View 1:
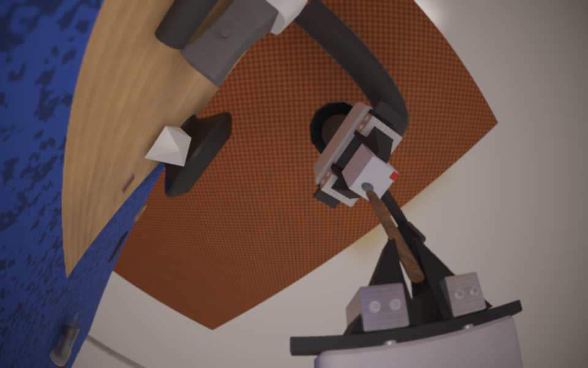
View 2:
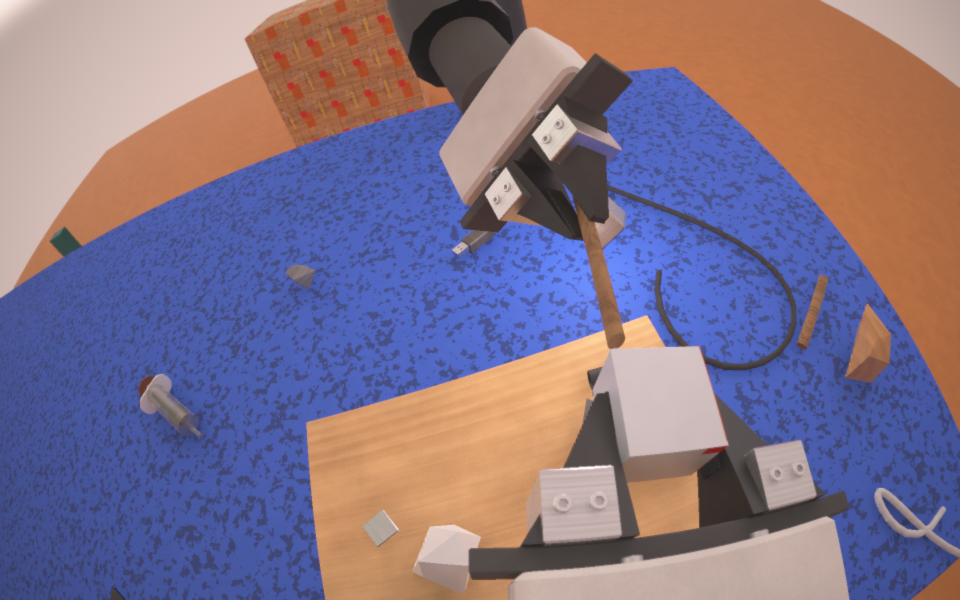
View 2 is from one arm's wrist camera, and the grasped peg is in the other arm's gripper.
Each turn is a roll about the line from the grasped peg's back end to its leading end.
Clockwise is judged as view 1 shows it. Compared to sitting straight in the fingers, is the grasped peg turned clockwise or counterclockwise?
Clockwise
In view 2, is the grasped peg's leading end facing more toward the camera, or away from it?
Toward
